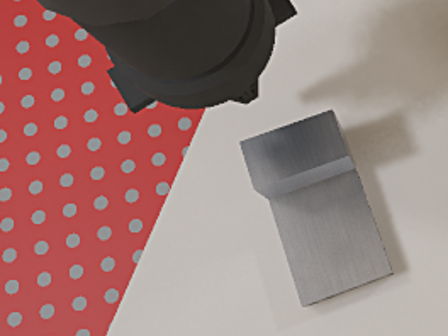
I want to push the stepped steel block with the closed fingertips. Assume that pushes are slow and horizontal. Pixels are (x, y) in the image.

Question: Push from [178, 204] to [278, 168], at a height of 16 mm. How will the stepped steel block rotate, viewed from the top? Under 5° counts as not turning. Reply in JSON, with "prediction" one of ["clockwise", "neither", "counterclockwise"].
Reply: {"prediction": "clockwise"}
